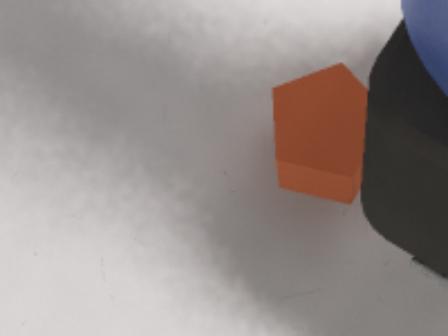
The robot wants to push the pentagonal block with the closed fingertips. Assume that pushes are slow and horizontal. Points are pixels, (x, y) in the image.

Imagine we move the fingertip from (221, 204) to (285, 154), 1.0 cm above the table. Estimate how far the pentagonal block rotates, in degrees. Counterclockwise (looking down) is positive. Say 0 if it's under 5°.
0
